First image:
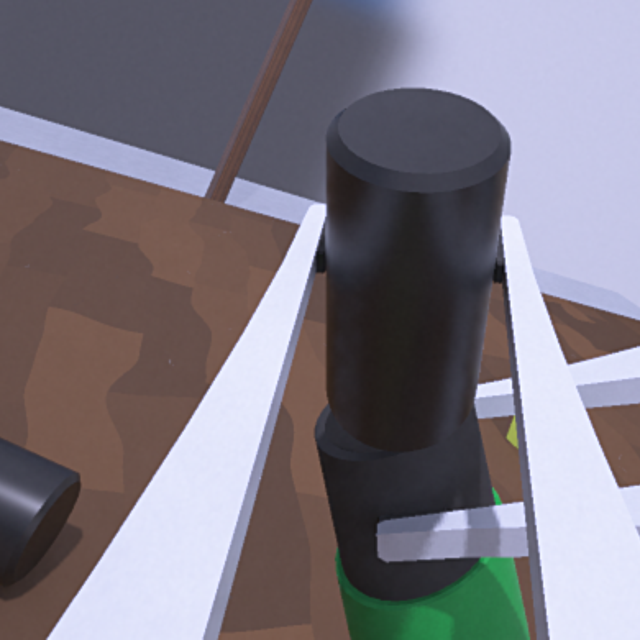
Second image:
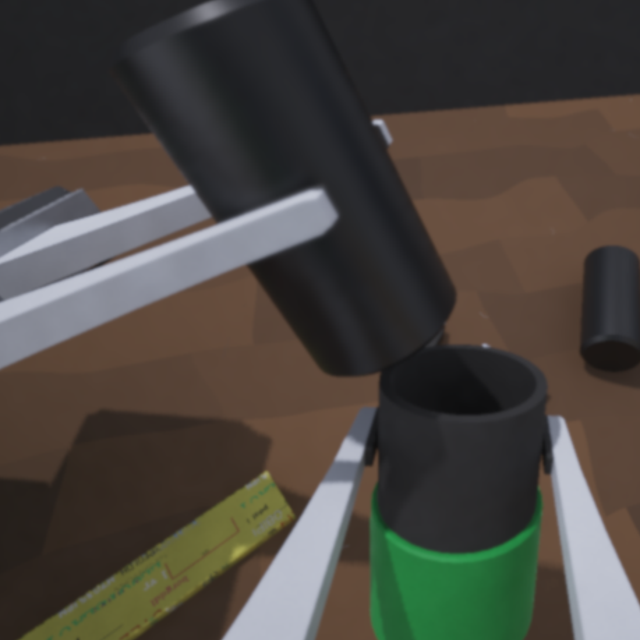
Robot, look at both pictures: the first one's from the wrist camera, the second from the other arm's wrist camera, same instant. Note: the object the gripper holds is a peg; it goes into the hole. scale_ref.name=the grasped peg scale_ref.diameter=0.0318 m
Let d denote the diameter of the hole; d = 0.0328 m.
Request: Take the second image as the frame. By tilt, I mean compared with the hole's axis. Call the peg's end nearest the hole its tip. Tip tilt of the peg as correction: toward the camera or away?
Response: As correction, the tip should be tilted 12.7° toward the camera.
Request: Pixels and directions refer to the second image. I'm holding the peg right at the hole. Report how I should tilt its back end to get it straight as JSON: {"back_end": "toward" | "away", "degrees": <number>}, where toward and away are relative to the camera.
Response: {"back_end": "away", "degrees": 12.7}
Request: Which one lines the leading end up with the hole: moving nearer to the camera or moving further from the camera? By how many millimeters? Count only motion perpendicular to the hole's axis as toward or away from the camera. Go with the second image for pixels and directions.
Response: further, 3 mm
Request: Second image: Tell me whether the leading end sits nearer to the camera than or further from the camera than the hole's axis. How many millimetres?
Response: nearer, 3 mm
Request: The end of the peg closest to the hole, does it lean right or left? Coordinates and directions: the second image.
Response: It leans right.
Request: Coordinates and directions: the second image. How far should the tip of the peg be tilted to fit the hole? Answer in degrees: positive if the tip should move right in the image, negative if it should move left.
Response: -26.1°
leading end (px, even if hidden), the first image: (402, 383)
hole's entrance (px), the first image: (393, 405)
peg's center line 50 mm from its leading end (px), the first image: (415, 190)
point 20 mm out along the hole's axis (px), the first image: (376, 323)
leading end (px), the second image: (390, 328)
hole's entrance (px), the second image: (464, 377)
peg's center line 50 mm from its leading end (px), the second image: (256, 101)
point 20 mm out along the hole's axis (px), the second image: (468, 292)
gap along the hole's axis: 13 mm
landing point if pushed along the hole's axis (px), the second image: (390, 383)
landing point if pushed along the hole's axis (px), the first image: (414, 441)
